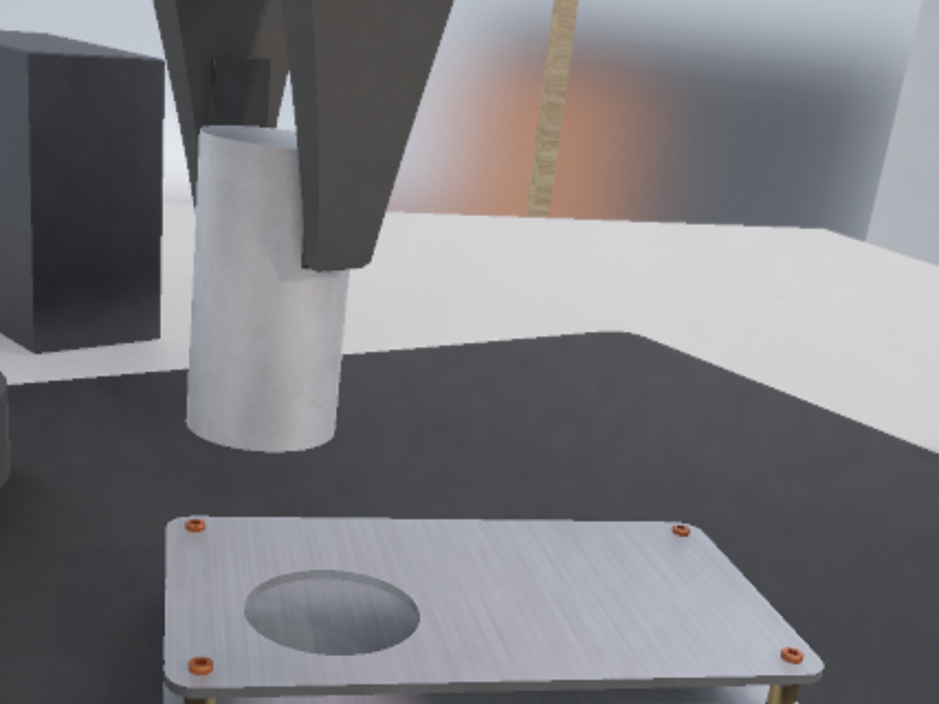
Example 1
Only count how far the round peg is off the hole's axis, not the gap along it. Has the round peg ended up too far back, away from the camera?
Yes
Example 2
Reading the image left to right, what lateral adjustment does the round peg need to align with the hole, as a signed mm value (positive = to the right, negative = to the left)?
+14.6 mm
